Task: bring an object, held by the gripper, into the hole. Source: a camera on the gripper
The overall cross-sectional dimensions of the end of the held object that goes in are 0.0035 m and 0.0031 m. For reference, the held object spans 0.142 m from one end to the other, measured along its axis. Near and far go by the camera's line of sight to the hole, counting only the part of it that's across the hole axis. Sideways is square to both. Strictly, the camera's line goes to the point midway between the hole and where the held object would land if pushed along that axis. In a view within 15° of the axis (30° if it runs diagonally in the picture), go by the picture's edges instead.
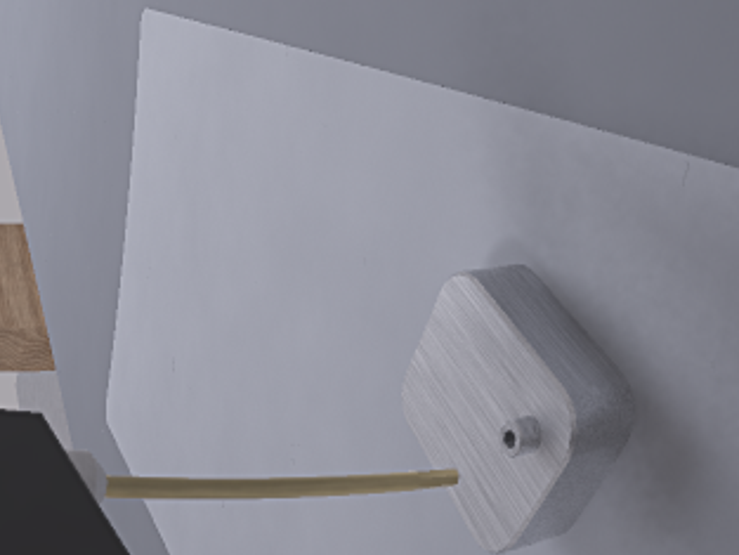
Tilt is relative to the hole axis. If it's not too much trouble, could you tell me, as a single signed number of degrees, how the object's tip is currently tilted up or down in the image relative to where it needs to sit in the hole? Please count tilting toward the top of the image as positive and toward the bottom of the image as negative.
-5.7°
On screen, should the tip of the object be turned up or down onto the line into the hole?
up
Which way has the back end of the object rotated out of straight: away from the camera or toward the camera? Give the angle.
Toward the camera, 7.4°
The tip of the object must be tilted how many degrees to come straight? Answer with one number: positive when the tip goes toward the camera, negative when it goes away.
+7.4°
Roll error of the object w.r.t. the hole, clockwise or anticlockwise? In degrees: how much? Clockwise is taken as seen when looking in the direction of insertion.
Hard to tell from this view: probably between 22.0 degrees clockwise and 26.0 degrees anticlockwise. A closer look or another angle would help.
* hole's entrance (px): [509, 439]
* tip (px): [454, 477]
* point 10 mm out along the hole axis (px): [468, 449]
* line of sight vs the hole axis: 51.4 degrees
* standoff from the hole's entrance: 13.1 mm
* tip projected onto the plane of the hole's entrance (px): [508, 464]
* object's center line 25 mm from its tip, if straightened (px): [337, 500]
